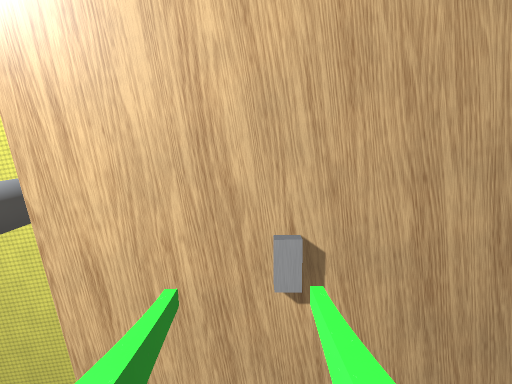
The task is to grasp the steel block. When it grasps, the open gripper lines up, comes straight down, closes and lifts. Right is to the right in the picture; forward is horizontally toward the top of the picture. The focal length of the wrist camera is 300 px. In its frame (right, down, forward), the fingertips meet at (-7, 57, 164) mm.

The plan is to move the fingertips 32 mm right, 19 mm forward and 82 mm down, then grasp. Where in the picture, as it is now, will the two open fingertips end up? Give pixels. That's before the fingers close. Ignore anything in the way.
(243, 223) and (332, 221)

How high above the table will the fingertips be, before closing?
4 mm

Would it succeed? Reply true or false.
false

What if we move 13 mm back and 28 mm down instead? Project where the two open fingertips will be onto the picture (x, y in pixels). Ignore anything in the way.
(190, 292) and (301, 290)

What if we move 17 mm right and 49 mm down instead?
(220, 261) and (321, 259)
